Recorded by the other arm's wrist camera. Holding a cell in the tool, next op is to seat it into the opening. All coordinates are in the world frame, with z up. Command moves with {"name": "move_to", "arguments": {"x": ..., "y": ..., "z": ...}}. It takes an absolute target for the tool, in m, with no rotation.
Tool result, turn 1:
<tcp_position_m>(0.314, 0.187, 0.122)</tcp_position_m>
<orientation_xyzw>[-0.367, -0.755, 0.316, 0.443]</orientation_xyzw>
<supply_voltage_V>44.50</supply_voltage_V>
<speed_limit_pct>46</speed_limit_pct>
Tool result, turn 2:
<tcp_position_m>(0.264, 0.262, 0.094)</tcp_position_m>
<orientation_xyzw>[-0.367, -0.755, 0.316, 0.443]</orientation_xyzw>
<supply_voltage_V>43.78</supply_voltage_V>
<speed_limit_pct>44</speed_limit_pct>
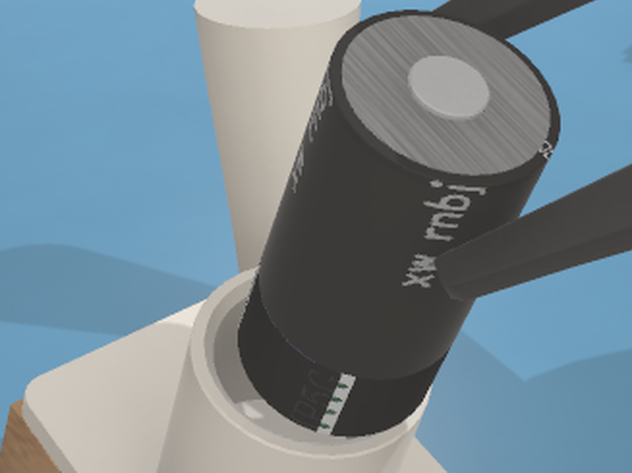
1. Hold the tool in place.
{"name": "move_to", "arguments": {"x": 0.264, "y": 0.262, "z": 0.094}}
